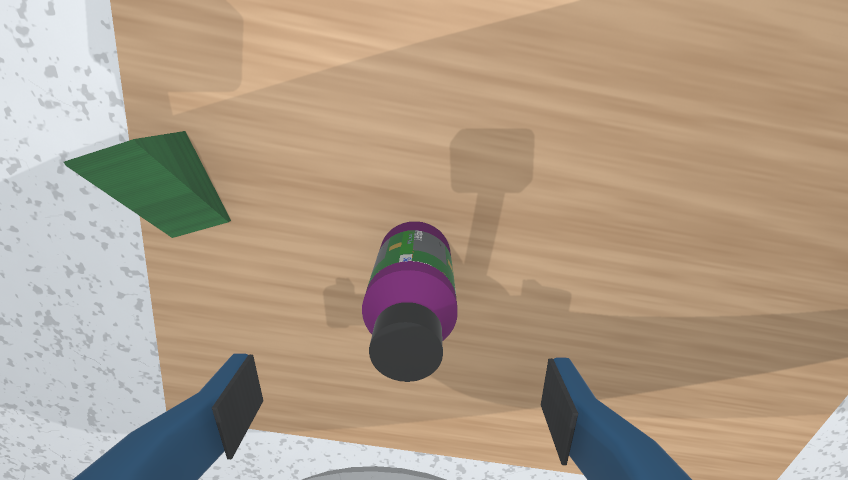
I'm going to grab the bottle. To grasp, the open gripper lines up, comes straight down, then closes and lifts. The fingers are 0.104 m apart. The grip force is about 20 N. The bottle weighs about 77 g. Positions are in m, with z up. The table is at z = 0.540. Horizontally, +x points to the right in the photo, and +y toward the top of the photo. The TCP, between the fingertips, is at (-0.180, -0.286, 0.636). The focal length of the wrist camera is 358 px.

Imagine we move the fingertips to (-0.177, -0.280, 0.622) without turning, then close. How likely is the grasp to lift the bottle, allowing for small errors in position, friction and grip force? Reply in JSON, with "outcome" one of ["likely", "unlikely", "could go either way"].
{"outcome": "likely"}

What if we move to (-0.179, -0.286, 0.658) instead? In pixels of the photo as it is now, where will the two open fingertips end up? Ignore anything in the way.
(229, 431) and (568, 437)

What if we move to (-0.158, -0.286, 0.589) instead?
(346, 307) and (561, 309)

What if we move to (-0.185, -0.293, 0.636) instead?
(249, 392) and (528, 396)

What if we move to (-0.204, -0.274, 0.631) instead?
(195, 340) and (479, 343)

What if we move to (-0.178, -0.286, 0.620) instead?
(280, 348) and (536, 351)

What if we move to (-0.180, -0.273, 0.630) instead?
(260, 336) and (543, 340)

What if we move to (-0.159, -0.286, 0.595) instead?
(341, 314) and (562, 316)

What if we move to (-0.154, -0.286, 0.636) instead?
(328, 378) and (615, 382)
